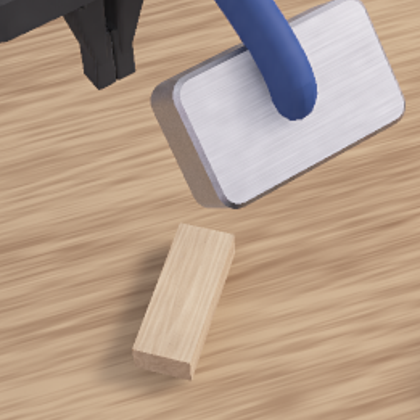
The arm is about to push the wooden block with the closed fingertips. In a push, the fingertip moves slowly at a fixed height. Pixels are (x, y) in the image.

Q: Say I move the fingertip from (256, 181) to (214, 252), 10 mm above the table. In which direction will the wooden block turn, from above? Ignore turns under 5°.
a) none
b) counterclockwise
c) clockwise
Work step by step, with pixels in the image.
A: In the image, it goes mostly down.
The center of mass is at (185, 299).
The push's line passes through the center of mass.
Pushing down, through the center of mass, slides it with almost no turn.
Answer: a
